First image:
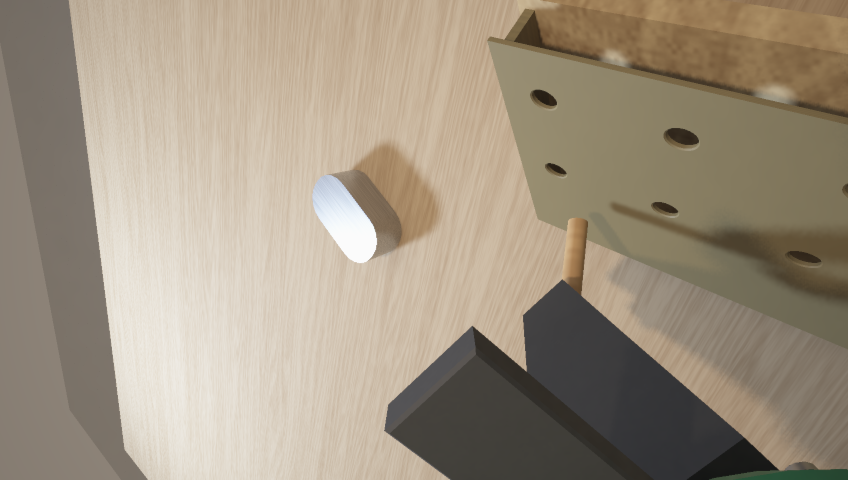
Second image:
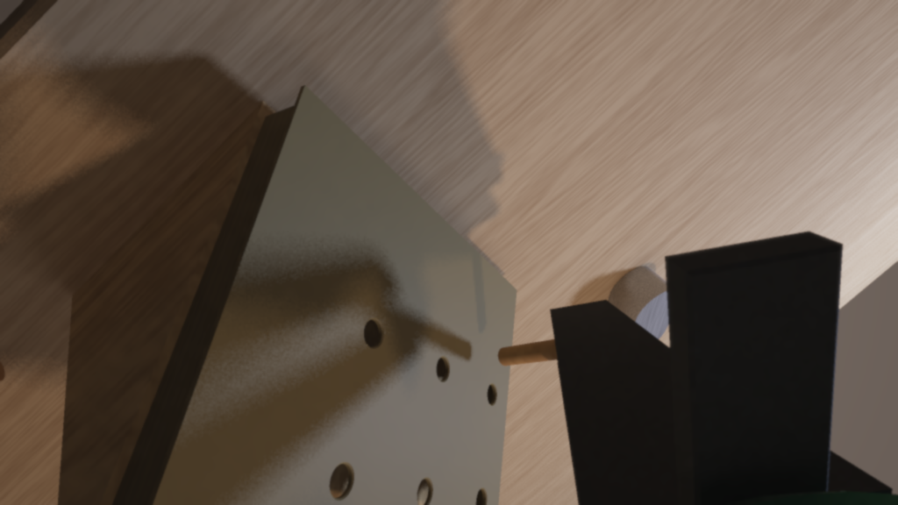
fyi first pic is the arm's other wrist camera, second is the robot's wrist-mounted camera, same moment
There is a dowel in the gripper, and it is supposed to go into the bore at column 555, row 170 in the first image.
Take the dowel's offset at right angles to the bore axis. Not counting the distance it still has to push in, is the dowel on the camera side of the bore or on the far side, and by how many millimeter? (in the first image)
On the far side, 7.2 mm.
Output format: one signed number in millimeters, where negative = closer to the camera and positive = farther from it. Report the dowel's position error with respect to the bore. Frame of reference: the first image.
7.2
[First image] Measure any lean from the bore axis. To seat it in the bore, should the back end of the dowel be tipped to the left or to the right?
left
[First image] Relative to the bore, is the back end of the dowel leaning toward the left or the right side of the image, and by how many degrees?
Toward the right side, 20.4 degrees
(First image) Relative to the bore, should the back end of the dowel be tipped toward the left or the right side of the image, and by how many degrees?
Toward the left side, 20.4 degrees
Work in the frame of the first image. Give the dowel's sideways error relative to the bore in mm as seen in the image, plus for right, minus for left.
+15.9 mm
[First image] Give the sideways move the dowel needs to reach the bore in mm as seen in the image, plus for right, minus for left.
-15.9 mm
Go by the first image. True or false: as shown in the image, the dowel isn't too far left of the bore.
True
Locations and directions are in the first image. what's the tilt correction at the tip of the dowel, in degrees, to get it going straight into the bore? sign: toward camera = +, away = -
+7.6°
